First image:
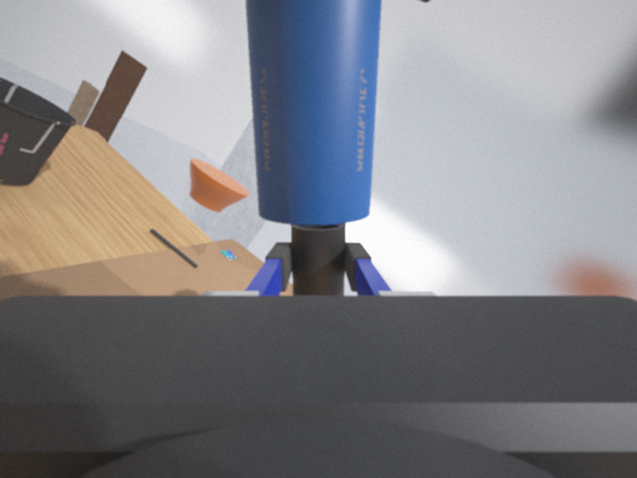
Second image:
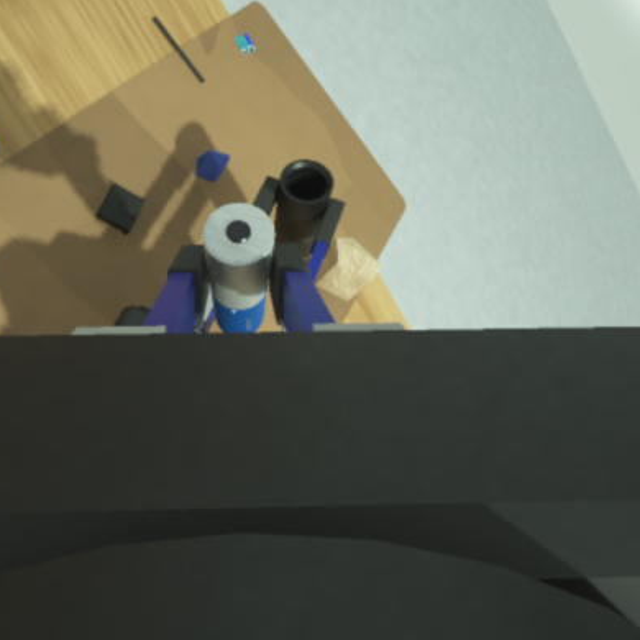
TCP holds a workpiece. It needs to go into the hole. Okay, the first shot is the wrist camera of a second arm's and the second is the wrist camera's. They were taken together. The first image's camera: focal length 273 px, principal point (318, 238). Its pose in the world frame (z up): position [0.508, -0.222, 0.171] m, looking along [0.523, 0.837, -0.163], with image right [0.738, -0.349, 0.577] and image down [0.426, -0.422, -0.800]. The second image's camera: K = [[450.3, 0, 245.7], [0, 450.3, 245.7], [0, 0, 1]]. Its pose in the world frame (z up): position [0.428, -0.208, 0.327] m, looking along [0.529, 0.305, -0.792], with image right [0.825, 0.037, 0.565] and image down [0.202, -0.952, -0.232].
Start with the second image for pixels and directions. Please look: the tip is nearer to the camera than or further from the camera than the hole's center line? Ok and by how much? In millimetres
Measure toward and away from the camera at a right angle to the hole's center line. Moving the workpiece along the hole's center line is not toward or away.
91.2 mm nearer
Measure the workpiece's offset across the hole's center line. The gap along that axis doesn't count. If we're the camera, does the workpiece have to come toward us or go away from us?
away from us
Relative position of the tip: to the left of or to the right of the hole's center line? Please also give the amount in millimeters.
22.8 mm left
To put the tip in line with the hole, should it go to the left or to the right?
Right
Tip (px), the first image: (314, 214)
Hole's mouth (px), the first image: (318, 223)
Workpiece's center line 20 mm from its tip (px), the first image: (314, 98)
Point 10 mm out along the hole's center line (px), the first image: (318, 205)
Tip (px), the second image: (239, 313)
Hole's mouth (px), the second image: (306, 180)
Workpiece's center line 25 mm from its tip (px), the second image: (239, 291)
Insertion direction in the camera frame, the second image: [-0.01, 0.47, 0.88]
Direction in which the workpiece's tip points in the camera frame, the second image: [-0.01, 0.47, 0.88]
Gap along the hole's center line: 23.1 mm
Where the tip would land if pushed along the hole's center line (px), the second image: (239, 329)
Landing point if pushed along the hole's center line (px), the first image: (315, 320)
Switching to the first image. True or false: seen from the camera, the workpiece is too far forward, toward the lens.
True
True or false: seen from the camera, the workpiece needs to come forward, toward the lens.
False
